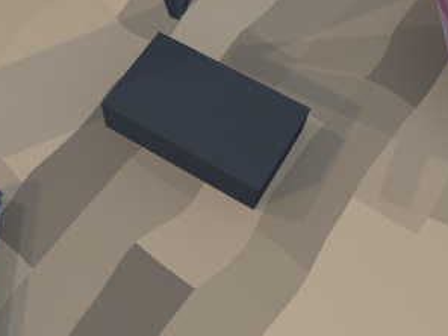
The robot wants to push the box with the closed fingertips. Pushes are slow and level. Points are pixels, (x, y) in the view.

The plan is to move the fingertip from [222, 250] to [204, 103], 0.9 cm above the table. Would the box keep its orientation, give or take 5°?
No
